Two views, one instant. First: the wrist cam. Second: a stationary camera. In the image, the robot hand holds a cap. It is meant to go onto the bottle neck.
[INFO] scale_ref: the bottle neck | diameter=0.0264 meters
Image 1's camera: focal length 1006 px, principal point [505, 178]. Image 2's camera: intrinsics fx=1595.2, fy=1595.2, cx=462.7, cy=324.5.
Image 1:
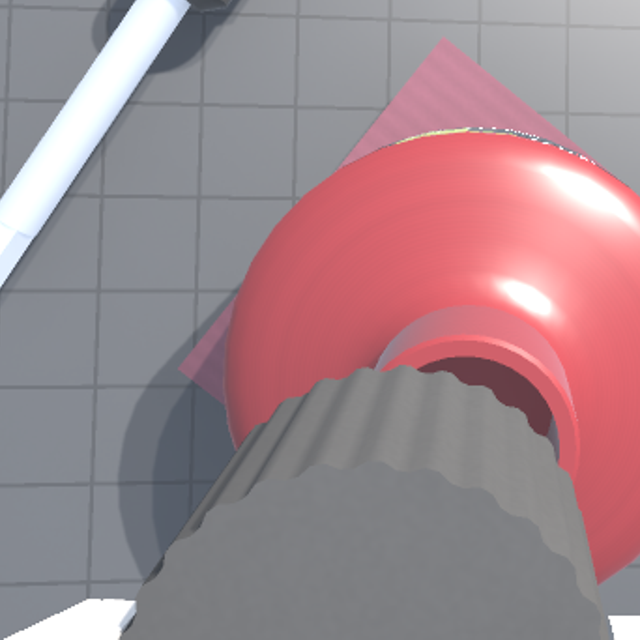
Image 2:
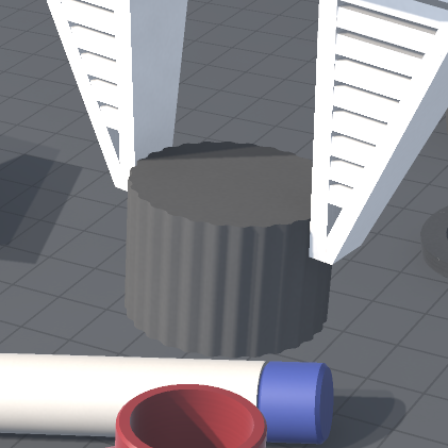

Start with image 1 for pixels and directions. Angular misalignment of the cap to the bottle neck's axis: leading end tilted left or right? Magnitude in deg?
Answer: left, 1°
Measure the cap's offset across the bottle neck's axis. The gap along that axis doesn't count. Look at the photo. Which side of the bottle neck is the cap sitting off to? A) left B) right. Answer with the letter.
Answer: A
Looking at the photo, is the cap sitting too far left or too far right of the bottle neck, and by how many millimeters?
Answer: Too far left, 5.1 mm
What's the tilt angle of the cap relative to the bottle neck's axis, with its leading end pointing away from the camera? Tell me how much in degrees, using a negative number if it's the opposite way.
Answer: 0
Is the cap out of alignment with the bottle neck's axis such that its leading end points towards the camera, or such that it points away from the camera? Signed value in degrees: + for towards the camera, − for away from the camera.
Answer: 0
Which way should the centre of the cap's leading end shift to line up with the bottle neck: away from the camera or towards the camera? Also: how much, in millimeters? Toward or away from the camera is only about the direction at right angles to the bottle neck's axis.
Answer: towards, 1.2 mm
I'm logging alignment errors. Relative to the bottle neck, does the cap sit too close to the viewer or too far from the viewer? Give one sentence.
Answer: It sits too far from the viewer.
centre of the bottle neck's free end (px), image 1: [464, 449]
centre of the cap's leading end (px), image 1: [396, 549]
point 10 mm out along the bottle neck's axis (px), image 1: [461, 483]
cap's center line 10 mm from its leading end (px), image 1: [385, 606]
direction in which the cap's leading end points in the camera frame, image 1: [-0.02, -0.09, 1.00]
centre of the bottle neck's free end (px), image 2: [192, 421]
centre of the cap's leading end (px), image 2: [227, 307]
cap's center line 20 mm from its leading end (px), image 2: [233, 199]
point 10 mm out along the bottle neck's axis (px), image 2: [195, 373]
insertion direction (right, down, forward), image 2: [-0.13, 0.87, 0.48]
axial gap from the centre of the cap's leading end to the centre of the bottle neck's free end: 24.7 mm
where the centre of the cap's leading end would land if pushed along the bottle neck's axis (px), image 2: [218, 430]
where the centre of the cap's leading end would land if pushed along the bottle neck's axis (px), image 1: [419, 453]
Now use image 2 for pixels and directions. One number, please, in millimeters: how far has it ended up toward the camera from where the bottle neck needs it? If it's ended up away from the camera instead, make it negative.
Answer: +2.3 mm
